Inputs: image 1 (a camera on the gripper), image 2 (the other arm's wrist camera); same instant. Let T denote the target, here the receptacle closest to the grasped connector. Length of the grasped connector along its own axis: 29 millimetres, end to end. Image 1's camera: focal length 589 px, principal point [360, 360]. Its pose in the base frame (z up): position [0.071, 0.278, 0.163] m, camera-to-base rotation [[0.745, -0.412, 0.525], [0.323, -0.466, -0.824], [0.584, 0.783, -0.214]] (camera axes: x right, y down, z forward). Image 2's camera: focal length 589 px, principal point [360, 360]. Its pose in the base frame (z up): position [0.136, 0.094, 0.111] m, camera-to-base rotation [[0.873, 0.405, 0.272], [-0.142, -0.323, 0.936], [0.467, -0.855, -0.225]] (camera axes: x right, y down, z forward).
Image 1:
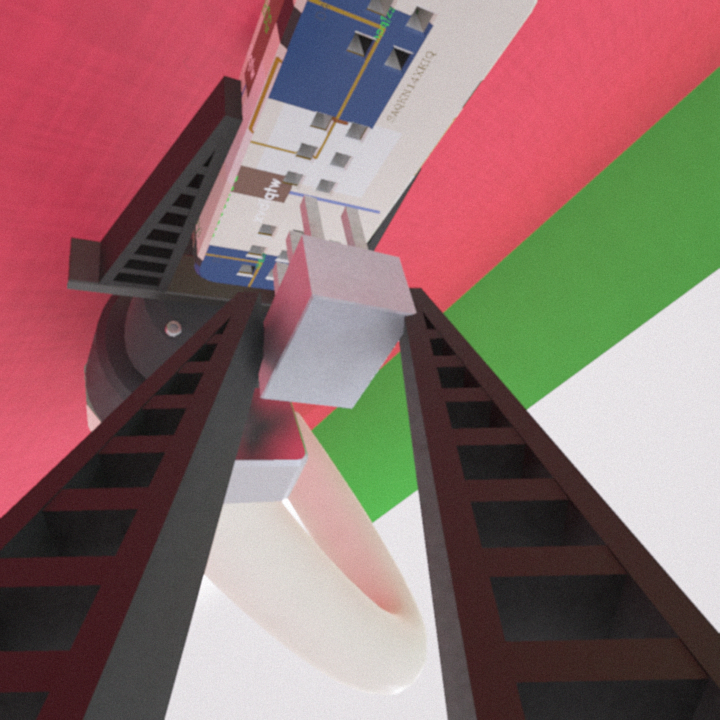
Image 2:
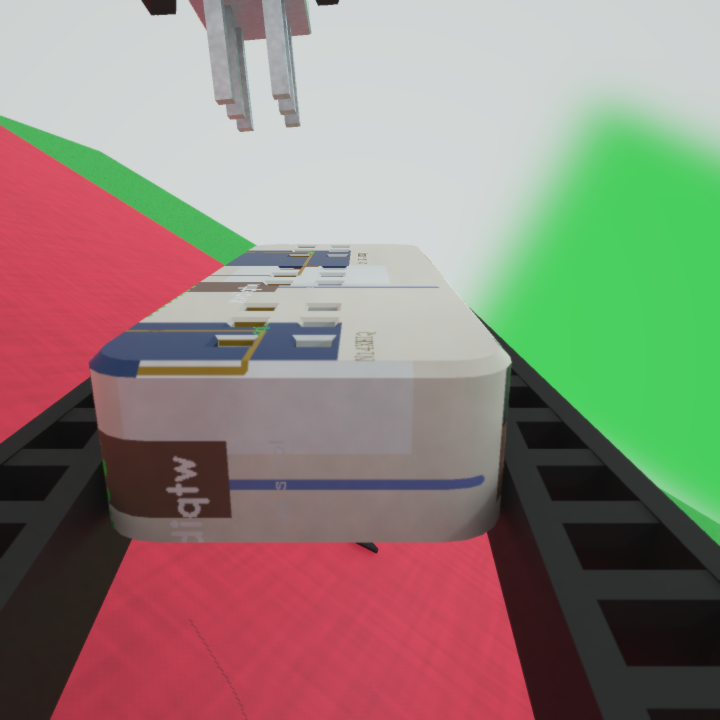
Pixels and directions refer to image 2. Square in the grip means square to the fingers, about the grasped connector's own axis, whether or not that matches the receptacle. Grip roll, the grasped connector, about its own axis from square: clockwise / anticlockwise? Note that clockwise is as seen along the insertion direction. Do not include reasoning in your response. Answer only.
Clockwise
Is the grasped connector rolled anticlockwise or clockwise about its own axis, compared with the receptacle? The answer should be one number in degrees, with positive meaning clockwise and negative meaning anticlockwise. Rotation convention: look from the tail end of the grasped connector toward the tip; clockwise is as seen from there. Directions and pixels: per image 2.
-1.1
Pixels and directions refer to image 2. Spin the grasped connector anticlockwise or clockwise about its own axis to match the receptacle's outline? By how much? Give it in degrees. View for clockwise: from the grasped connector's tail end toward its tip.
1.1 degrees clockwise
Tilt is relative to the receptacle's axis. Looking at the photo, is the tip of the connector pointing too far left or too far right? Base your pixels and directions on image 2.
It's pointing too far right.
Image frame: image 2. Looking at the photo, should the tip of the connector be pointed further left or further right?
It should be pointed further left.
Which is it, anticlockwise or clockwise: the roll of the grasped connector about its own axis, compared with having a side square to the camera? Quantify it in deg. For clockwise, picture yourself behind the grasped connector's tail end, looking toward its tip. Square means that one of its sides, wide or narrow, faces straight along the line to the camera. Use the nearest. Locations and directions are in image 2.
6.9 degrees clockwise
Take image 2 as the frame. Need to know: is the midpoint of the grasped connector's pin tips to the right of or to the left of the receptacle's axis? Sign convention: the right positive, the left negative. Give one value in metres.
-0.006
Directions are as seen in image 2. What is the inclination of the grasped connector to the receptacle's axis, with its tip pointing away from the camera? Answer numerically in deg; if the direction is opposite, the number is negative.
-9.7
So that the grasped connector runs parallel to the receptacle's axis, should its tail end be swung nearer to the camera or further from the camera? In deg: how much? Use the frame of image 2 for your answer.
9.7 degrees nearer
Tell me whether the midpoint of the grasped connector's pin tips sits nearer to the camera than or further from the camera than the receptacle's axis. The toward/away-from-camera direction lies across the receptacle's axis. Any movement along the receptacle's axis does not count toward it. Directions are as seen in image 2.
Further
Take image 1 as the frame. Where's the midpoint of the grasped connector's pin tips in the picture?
[313, 241]
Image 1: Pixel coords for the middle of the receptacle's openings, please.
[323, 157]
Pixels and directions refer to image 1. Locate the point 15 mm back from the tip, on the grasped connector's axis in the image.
[323, 296]
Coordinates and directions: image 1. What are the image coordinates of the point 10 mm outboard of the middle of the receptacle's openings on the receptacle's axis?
[331, 191]
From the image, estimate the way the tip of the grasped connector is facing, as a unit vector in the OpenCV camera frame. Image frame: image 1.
[-0.17, -0.77, 0.61]
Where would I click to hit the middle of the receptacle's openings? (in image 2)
[307, 274]
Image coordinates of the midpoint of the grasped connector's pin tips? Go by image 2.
[262, 114]
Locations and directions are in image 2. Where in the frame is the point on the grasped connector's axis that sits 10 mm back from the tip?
[254, 46]
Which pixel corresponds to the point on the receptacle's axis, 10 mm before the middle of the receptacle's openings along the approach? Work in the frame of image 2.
[306, 213]
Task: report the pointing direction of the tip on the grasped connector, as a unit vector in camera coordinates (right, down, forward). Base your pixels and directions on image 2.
[0.09, 0.99, 0.14]
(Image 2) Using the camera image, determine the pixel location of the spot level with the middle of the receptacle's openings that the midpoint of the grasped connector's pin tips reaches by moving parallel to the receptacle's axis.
[269, 274]
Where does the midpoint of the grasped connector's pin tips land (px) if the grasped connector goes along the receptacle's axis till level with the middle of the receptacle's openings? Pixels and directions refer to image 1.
[296, 148]
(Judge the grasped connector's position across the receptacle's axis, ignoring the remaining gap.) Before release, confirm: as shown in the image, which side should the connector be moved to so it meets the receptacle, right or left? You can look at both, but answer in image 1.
Right
